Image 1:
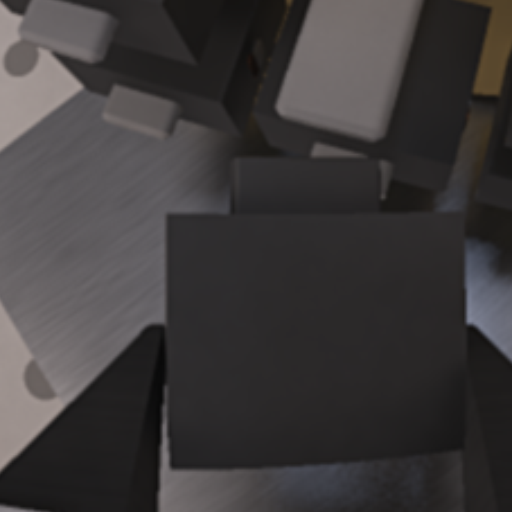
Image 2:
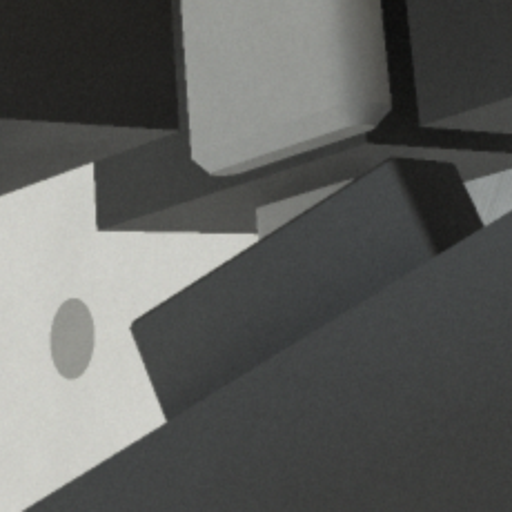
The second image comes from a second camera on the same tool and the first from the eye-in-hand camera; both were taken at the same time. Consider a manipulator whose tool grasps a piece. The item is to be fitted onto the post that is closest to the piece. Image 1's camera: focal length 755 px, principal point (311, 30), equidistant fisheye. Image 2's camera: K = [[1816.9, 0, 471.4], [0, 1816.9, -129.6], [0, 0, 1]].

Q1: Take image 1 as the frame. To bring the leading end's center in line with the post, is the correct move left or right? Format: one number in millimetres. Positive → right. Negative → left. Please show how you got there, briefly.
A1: Leading end at (303, 159), post at (327, 128)
Gap along the axis ≈ 5.4 mm
Pushed straight on, it lands at (314, 127)
Its miss has a component of 12.9 px left
Scale that way ≈ 6.48 px/mm
Offset = 12.9 / 6.48 = 2.0 mm
Answer: +2.0
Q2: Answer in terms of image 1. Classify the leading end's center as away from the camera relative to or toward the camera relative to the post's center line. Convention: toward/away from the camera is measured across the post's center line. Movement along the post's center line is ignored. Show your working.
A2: Image 1: leading end at (303, 159), post at (327, 128)
Image 2: leading end at (291, 241), post at (290, 151)
Let g be the gap along the axis, d the offset away from image 1's camera, and s the offset to the right in image 1
s ≈ -2.0 mm
In image 1 it looks 5.7 mm out along the axis: 0.96 g + 0.26 d = 5.7
In image 2 it looks -0.4 mm across the axis (right is positive): 0.64 d + 0.77 s = -0.4
Solving: g = 5.5 mm, d = 1.8 mm
Answer: Away
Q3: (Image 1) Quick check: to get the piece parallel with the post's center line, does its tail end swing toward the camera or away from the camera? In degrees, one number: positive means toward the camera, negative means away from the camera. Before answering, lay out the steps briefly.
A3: If it were straight, the piece would be seen about 77° from end-on
It's seen about 85° from end-on
Its tail end leans 85 - 77 = 8° away from the camera, so its leading end points toward the camera
Answer: +8
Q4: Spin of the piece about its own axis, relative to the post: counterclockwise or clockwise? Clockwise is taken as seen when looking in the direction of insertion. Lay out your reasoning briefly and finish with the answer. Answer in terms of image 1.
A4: Across its leading end, its midline runs from (232, 158) to (373, 159)
Matched to the post, that would run from (233, 160) to (375, 157)
So it's rolled about 18° clockwise
Answer: Clockwise
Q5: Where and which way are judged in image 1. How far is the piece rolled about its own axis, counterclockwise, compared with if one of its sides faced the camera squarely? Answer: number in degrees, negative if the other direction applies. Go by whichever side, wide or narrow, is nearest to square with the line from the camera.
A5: -11
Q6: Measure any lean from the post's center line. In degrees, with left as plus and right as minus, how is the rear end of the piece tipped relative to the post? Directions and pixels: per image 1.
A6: -18°
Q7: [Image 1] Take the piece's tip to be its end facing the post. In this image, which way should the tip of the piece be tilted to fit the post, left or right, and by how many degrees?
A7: Right, 18 degrees
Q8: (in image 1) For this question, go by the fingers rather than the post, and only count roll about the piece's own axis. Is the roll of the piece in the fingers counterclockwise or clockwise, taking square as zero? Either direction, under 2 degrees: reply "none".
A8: Clockwise
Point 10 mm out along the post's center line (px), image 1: (307, 189)
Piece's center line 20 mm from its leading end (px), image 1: (305, 289)
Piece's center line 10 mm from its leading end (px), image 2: (353, 384)
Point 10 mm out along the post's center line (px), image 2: (303, 308)
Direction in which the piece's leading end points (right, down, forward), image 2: [-0.43, -0.82, 0.38]
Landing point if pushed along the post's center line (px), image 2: (284, 159)
